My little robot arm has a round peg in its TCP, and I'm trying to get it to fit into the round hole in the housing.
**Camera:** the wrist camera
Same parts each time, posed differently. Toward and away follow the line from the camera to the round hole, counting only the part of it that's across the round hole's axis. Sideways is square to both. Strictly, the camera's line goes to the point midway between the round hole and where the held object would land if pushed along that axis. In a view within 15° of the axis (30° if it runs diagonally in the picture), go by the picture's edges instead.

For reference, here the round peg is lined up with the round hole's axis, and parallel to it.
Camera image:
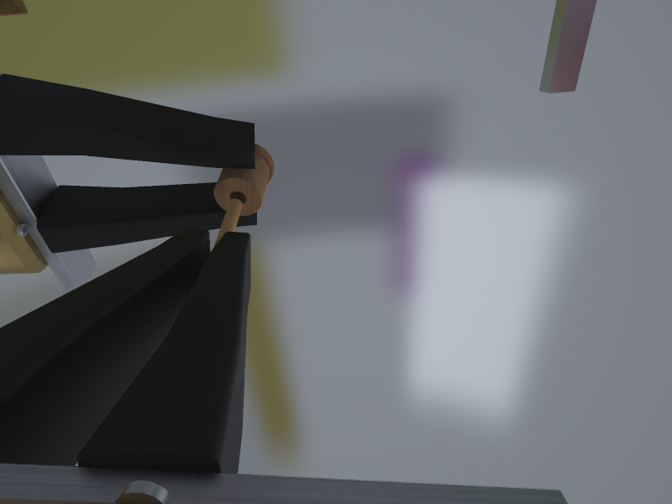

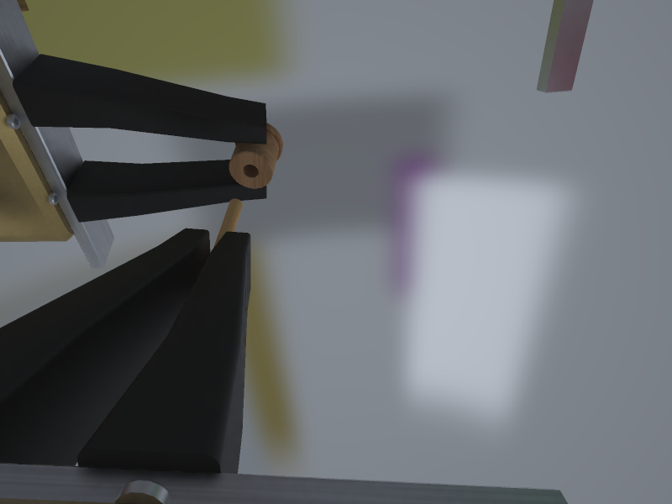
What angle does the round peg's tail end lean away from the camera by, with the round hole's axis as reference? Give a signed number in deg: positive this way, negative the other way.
0
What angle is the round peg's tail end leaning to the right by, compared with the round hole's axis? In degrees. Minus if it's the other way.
0
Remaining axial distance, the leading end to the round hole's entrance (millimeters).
21.8 mm

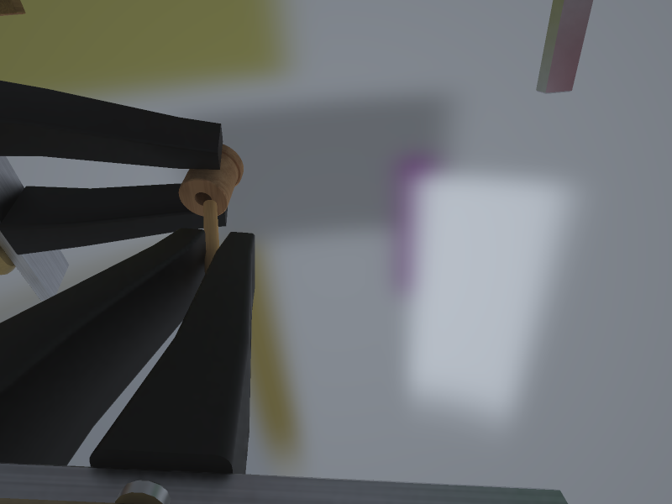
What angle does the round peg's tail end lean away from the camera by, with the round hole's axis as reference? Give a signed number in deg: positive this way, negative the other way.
-8
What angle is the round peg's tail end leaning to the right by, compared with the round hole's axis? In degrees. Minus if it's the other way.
14
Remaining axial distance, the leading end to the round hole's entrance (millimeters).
2.3 mm

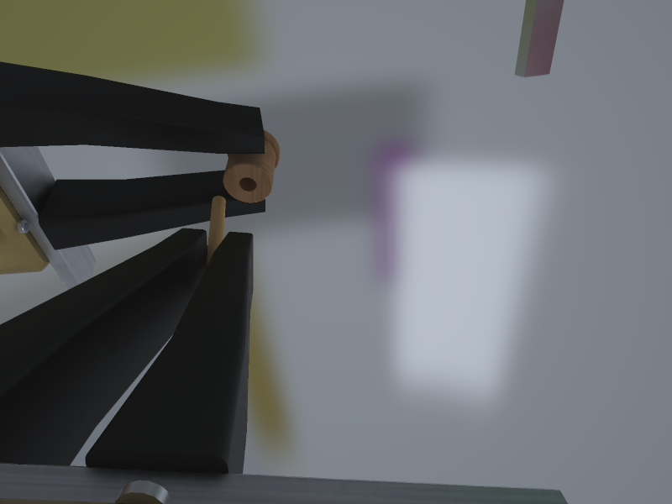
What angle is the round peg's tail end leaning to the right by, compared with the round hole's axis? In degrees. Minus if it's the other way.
6
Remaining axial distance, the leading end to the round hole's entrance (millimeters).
4.6 mm

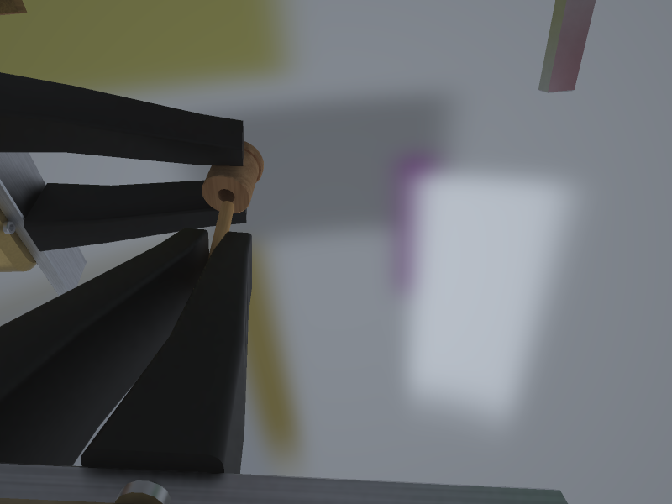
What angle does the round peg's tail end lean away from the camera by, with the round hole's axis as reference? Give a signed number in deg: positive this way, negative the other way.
-5
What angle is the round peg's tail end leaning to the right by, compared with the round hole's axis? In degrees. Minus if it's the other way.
4
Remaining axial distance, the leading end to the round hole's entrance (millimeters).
2.9 mm

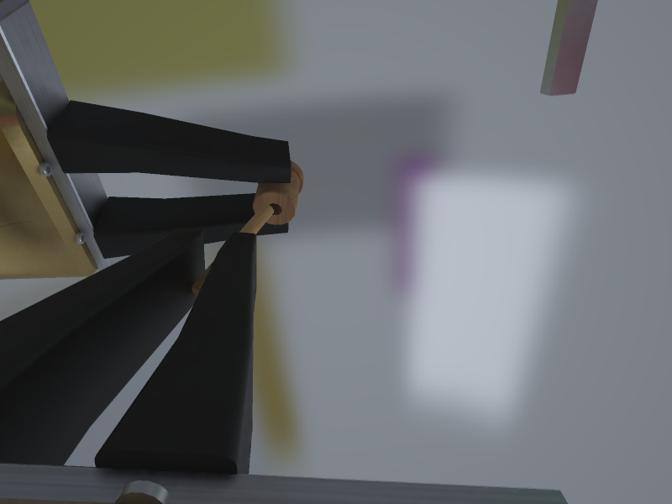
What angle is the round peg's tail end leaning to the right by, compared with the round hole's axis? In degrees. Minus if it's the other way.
-20
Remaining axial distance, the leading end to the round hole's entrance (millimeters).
14.0 mm

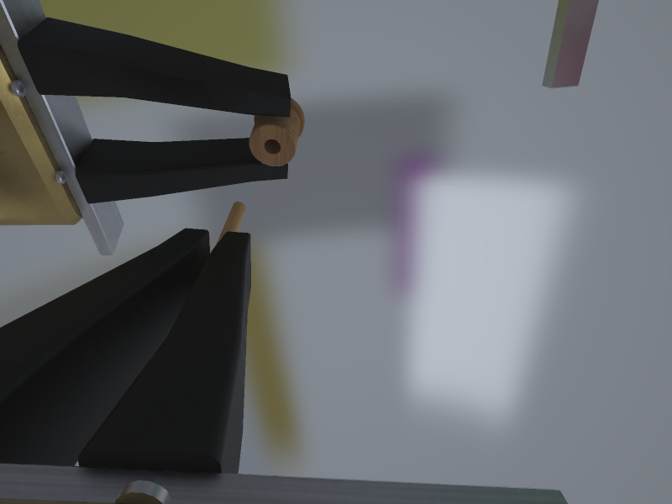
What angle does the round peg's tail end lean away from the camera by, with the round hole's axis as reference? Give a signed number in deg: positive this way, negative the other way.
-2
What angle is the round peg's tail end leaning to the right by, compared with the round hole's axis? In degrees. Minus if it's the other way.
-2
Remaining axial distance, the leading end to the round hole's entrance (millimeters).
19.6 mm

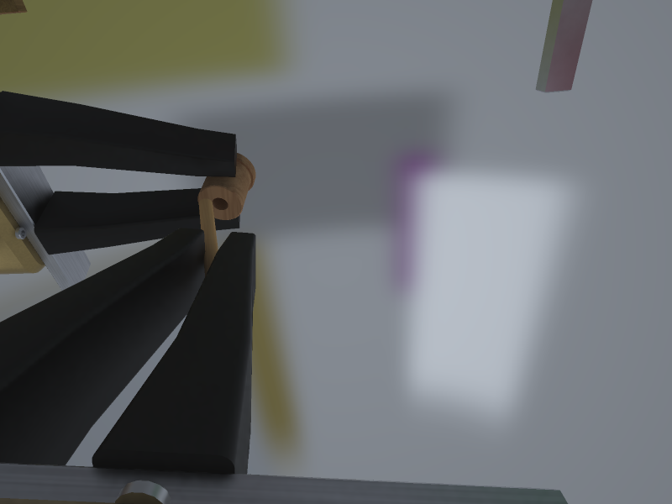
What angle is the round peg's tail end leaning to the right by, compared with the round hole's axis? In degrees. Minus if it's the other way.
17
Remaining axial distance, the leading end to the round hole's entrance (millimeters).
11.5 mm
